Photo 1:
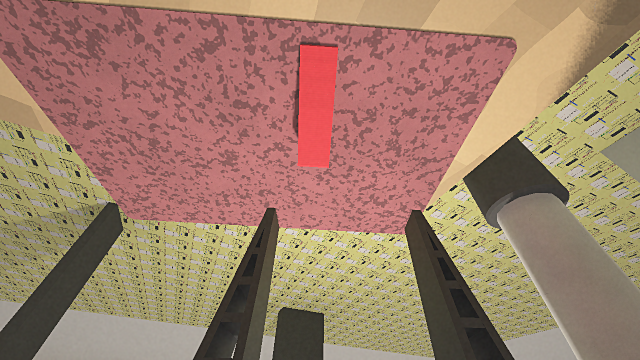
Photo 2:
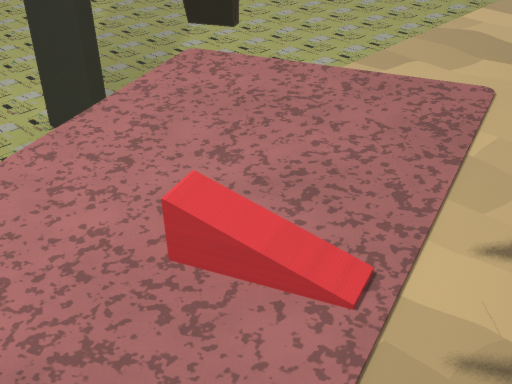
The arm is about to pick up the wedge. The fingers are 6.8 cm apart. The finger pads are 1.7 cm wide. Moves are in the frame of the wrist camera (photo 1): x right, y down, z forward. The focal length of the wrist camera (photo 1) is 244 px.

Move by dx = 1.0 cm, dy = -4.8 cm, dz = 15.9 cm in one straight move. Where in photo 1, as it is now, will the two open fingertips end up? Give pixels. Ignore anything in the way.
(309, 156) and (367, 156)

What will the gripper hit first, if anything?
The wedge
